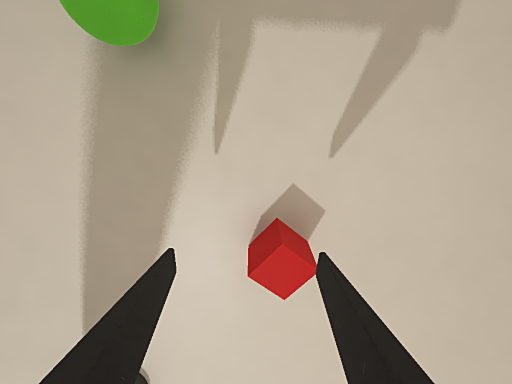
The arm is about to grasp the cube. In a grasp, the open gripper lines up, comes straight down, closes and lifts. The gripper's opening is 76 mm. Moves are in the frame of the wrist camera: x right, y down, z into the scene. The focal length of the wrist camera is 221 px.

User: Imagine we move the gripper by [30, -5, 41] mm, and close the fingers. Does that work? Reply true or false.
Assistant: false

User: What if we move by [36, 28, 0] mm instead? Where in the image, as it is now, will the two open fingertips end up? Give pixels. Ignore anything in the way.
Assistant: [242, 313] and [383, 315]

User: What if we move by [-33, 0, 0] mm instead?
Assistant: [113, 259] and [256, 263]
